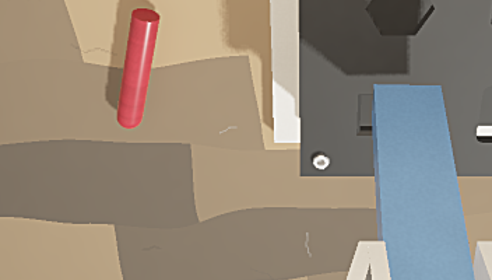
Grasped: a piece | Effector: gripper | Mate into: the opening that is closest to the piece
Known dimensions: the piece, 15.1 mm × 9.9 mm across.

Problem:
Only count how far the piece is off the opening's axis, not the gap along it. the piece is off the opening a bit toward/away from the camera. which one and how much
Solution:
toward, 9.4 mm
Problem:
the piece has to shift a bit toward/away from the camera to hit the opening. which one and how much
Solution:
away, 9.4 mm
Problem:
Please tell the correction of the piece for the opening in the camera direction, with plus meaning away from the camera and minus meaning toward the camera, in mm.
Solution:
+9.4 mm
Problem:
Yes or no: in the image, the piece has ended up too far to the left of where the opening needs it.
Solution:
No
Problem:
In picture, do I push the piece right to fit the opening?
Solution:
No
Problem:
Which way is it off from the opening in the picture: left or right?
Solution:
Right
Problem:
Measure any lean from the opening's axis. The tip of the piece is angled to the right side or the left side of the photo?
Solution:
It is angled to the right side.
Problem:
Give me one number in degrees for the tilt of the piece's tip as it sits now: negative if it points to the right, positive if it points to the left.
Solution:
-4°
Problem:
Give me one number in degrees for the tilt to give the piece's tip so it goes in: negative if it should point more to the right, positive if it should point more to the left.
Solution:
+4°
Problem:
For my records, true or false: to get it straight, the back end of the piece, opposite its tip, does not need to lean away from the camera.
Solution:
True
